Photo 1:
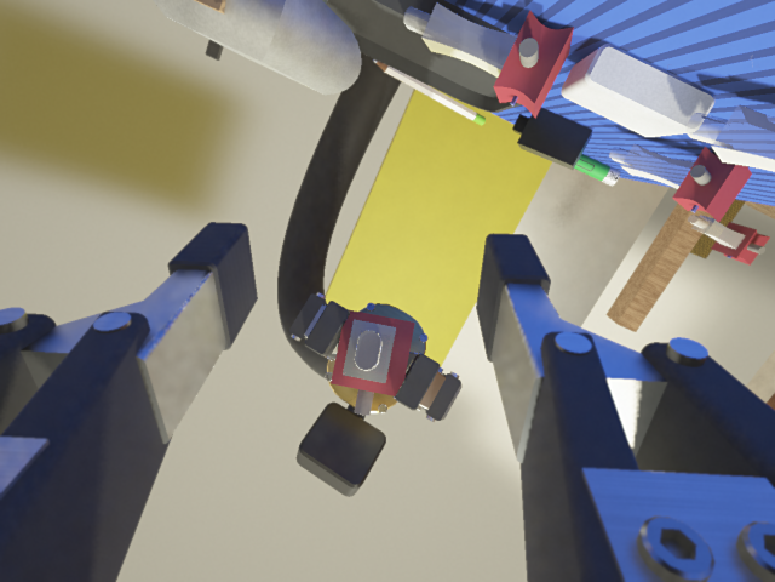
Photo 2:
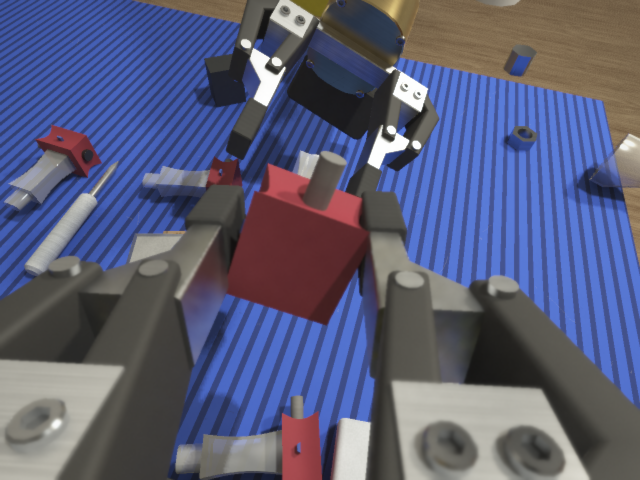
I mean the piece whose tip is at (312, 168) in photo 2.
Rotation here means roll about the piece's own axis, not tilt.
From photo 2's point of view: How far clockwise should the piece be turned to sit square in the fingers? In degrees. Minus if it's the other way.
-20

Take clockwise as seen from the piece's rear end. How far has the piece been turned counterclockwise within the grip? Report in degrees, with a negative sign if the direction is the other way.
-20
